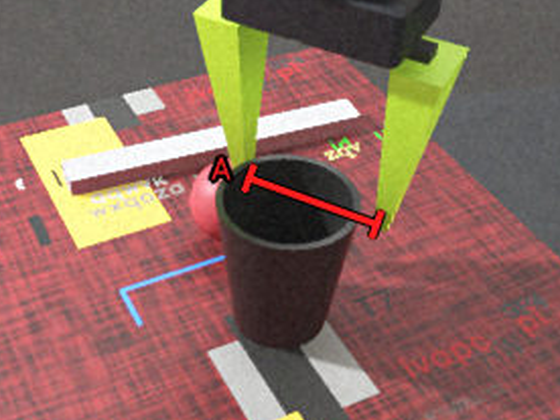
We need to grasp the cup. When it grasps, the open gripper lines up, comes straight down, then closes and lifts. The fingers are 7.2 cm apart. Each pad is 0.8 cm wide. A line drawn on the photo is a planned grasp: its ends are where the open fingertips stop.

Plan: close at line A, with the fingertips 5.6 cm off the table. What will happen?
It slips out as the fingers close.
